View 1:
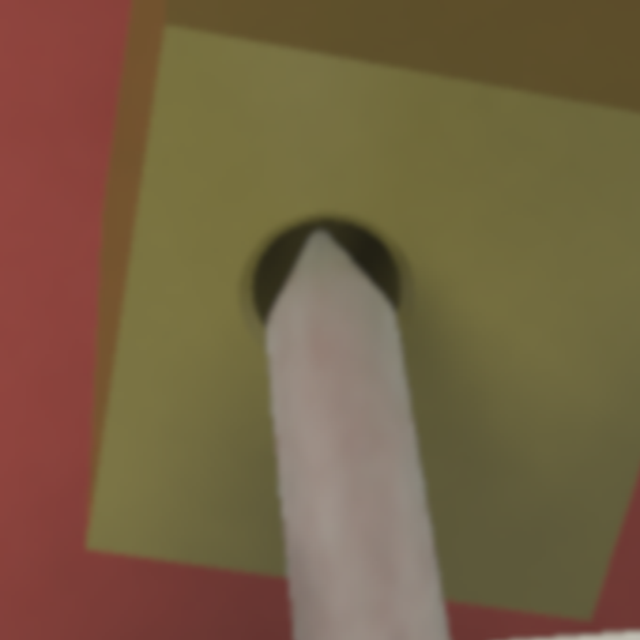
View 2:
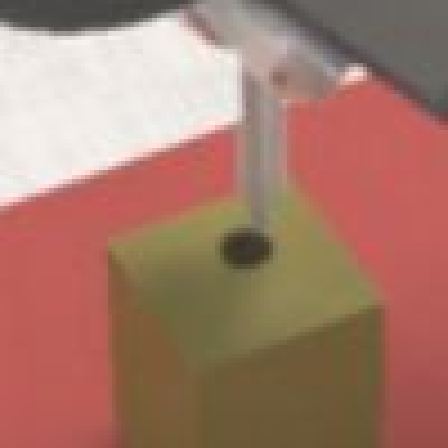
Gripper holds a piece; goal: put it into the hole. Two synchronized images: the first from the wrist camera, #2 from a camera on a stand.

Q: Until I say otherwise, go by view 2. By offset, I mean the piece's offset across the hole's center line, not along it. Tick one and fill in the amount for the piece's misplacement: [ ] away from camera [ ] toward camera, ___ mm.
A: Away from camera, 2.1 mm
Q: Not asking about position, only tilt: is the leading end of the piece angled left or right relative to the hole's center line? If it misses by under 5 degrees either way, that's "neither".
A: neither
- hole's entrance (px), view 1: (327, 295)
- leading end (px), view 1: (319, 239)
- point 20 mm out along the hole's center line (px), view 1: (346, 530)
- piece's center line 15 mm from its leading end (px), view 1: (341, 407)
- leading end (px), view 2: (261, 234)
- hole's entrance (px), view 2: (246, 246)
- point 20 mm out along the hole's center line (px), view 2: (243, 136)
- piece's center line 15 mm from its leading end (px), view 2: (262, 153)
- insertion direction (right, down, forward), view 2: [0.02, 0.83, 0.55]
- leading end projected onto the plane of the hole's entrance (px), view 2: (261, 235)
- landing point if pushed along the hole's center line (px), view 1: (319, 238)
